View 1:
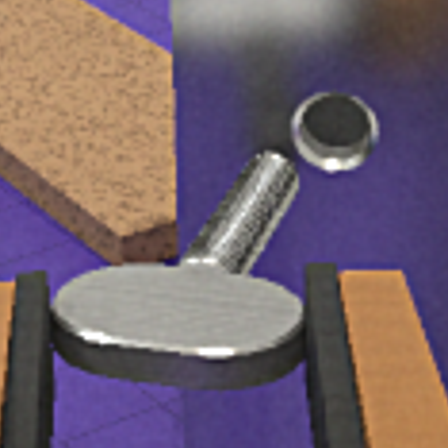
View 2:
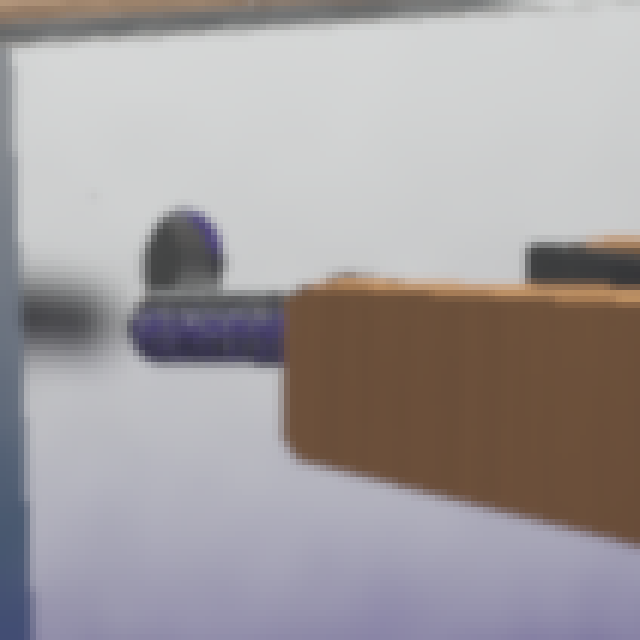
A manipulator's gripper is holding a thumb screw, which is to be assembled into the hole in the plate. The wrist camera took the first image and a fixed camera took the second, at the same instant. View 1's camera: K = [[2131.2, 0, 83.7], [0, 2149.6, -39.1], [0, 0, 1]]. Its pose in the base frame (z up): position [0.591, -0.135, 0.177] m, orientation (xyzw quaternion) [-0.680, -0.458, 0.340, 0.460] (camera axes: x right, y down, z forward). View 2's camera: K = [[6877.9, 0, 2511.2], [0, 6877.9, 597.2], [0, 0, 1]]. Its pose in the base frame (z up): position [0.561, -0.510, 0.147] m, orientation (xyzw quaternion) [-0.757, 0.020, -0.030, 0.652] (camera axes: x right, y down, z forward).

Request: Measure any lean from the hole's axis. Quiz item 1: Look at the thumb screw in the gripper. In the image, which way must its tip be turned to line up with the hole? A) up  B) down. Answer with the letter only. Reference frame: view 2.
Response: A
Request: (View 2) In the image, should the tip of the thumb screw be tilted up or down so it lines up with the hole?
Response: up
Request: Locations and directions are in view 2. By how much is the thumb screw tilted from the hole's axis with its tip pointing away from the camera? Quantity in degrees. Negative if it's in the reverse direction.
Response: 9
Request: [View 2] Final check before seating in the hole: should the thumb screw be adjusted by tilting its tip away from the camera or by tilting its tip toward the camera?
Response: It should be adjusted by tilting its tip 9° toward the camera.
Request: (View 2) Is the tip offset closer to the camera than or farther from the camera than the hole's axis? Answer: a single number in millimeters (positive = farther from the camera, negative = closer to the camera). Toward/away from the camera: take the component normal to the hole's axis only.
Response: -4.6
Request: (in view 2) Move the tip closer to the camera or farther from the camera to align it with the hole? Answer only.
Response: farther
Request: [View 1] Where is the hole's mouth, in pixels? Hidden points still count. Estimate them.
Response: (334, 131)
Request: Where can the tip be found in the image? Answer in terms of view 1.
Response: (271, 179)
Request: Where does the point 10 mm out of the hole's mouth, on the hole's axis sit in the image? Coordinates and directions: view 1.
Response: (327, 183)
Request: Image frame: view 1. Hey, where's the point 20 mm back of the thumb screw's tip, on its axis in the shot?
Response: (208, 276)
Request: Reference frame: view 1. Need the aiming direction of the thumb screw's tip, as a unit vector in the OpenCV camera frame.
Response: [0.32, -0.27, 0.91]
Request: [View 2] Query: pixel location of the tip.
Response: (157, 326)
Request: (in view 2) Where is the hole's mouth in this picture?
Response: (183, 264)
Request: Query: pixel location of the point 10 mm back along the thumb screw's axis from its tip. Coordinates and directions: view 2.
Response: (256, 328)
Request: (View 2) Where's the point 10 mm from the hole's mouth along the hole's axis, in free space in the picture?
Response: (302, 274)
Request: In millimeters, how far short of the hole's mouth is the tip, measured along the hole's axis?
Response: 2.7 mm
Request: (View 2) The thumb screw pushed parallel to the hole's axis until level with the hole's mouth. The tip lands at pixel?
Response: (125, 324)
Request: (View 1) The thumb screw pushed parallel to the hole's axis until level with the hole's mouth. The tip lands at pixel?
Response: (274, 165)
